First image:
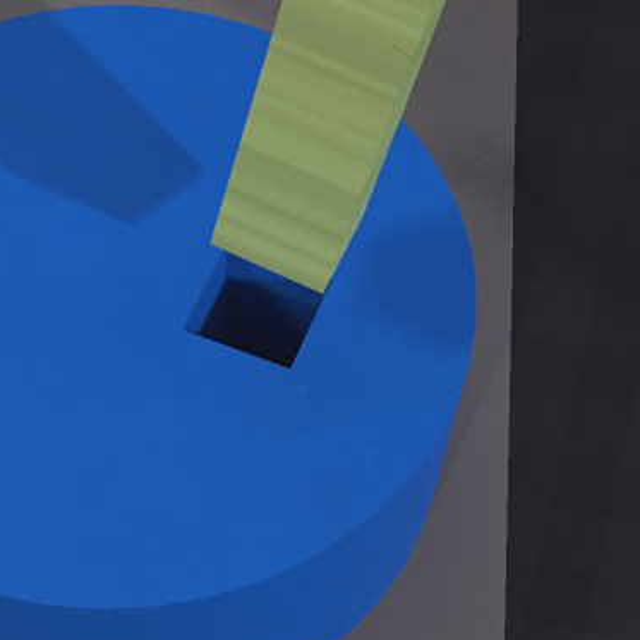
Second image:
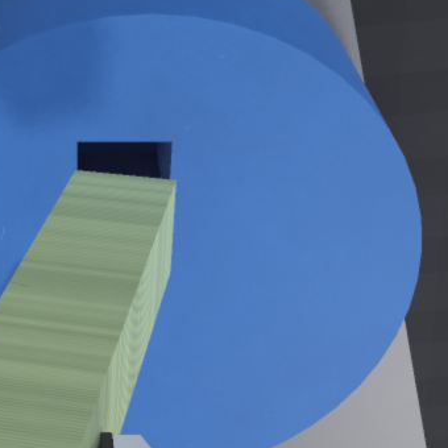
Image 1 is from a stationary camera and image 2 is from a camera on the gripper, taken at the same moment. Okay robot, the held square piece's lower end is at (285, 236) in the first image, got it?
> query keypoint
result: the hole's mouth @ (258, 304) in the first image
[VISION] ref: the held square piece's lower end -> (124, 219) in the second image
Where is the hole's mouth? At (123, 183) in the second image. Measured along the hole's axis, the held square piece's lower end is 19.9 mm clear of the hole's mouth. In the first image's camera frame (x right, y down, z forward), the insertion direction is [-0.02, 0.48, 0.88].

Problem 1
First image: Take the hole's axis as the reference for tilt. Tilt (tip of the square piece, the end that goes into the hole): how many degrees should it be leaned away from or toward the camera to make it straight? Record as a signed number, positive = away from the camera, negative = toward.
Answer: 10°
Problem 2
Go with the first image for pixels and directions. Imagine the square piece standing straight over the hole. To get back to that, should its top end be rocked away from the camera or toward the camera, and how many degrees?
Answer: Toward the camera, 10 degrees.
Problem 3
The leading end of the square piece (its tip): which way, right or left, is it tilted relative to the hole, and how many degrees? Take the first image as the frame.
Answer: Left, 10°
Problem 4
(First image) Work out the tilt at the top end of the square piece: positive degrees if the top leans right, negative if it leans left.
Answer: +10°
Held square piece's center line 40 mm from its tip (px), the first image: (355, 31)
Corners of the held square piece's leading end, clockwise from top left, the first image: (255, 183), (351, 225), (317, 291), (217, 246)
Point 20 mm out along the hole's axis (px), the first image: (263, 232)
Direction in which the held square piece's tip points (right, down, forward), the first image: [-0.21, 0.61, 0.77]
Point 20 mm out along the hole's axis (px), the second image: (128, 235)
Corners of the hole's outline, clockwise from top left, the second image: (77, 141), (172, 141), (167, 222), (76, 222)
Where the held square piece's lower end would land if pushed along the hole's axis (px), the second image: (120, 168)
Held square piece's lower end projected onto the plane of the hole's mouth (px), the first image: (279, 308)
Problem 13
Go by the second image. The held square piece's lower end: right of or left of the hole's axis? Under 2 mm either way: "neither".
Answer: neither
